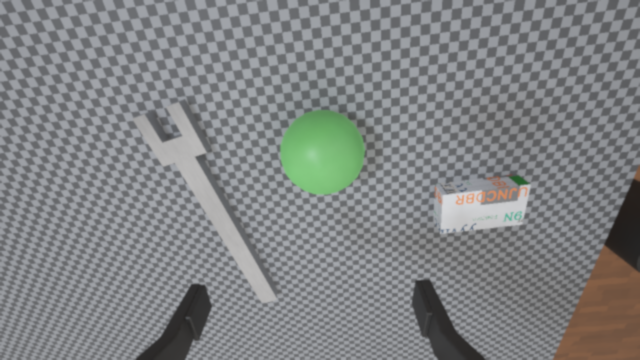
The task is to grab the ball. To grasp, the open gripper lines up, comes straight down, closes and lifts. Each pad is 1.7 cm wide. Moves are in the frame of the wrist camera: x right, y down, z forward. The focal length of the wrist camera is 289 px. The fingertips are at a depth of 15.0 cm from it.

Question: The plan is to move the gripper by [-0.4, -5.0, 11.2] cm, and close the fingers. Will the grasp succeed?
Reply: No.

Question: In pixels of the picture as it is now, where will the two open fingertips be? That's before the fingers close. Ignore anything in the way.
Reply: [251, 191] and [368, 188]

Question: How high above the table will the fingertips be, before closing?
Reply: 4.3 cm

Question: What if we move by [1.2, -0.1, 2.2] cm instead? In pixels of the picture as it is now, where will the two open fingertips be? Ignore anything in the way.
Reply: [243, 279] and [422, 276]

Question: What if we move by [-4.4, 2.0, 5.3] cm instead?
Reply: [176, 292] and [325, 290]
